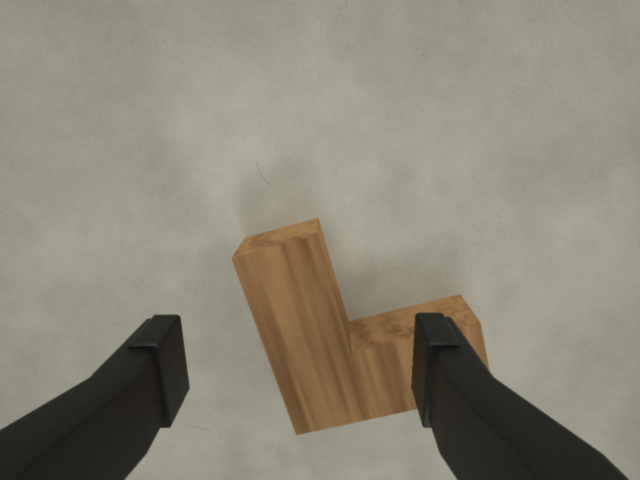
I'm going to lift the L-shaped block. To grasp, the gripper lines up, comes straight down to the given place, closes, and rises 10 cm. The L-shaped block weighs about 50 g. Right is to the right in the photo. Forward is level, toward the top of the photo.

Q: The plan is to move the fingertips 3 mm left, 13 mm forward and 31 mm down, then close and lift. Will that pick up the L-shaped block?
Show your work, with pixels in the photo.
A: Open fingertips: [201, 274] and [390, 272]
Their height above the table: 13 mm
Way in: clear.
The fingers overlap it by 10 mm from their tips.
Width at the pads: 35 mm
Once gripped, the pads press on it head-on.
Weight: about 50 g
Center of mass: [349, 337], 36 mm horizontally from the middle of where it's gripped
The pads can hold that.
Answer: Yes

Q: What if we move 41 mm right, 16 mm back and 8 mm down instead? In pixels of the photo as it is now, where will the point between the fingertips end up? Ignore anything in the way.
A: [423, 383]

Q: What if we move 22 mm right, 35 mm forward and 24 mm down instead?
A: [366, 219]

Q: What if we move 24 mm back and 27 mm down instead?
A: [304, 367]
